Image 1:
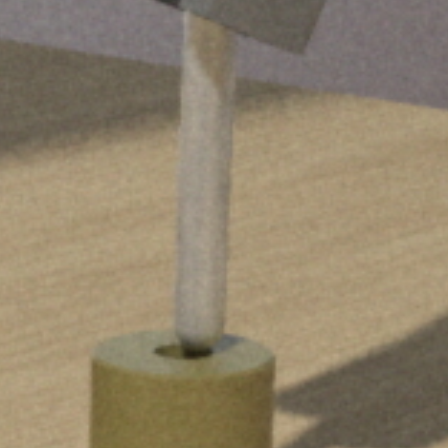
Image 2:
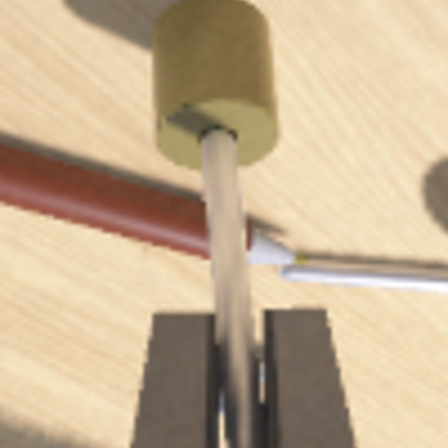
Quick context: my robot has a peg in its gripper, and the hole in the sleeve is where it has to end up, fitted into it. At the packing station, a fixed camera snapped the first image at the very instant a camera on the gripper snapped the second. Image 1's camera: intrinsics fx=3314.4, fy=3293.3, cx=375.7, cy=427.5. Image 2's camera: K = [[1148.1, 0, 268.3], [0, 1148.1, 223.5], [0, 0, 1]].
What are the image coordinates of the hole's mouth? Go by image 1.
x=183, y=351
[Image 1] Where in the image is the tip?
x=198, y=349
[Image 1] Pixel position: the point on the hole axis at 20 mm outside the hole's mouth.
x=188, y=152
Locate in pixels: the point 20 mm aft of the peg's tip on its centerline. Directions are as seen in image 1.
x=205, y=151
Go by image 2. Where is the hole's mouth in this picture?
x=217, y=138
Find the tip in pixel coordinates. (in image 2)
x=217, y=133
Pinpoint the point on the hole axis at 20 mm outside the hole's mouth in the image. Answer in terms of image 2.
x=223, y=259
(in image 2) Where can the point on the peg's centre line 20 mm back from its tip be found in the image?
x=228, y=254
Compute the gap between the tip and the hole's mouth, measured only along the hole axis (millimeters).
0.2
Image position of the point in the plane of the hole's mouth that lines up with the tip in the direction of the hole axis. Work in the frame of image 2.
x=217, y=132
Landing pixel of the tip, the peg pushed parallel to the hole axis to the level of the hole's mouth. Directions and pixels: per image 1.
x=197, y=350
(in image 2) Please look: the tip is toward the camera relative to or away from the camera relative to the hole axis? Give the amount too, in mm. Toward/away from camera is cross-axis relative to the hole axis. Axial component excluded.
1.5 mm toward
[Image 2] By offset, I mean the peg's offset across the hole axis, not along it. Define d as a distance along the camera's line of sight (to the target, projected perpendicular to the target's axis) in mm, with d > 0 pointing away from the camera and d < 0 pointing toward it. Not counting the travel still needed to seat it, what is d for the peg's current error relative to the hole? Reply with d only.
-1.5
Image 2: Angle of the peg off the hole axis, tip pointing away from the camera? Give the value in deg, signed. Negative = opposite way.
0.0
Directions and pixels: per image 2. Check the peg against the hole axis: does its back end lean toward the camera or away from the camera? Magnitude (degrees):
0.0 degrees
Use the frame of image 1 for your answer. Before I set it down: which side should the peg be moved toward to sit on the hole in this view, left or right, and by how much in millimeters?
Left, 1.4 millimeters
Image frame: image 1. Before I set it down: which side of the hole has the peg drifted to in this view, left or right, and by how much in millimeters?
Right, 1.4 millimeters
